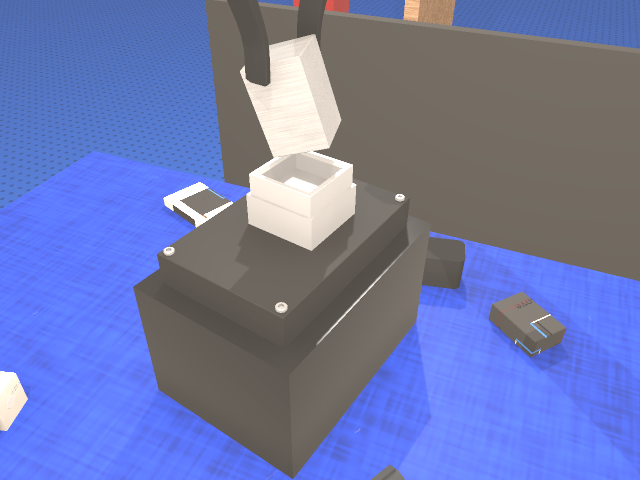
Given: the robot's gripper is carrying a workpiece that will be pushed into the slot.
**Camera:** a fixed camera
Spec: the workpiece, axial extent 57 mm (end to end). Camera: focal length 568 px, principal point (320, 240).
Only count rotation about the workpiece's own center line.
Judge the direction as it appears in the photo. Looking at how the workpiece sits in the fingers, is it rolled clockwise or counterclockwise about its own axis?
Counterclockwise

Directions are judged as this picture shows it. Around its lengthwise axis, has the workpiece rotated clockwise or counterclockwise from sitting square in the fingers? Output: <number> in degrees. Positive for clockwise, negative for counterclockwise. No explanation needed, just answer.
-20

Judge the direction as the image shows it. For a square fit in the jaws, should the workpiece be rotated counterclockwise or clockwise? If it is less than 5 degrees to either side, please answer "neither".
Clockwise
